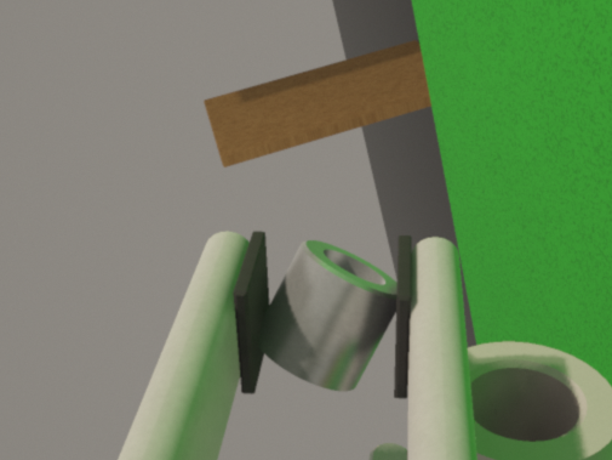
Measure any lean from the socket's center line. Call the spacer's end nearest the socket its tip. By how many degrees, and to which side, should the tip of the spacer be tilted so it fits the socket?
25.5° to the right
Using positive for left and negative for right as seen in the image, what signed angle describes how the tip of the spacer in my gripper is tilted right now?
25.5°
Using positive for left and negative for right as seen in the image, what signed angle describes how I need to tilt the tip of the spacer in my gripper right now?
-25.5°
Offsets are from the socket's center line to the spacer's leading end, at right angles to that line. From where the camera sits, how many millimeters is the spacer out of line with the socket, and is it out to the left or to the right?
34 mm, to the left
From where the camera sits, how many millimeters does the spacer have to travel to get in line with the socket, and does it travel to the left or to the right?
34 mm, to the right
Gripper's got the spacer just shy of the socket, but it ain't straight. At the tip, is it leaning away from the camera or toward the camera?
Toward
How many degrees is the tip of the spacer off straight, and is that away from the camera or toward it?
19.3°, toward the camera
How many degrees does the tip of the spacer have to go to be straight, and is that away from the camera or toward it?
19.3°, away from the camera
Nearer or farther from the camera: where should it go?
farther
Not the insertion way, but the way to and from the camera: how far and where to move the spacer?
2 mm farther from the camera
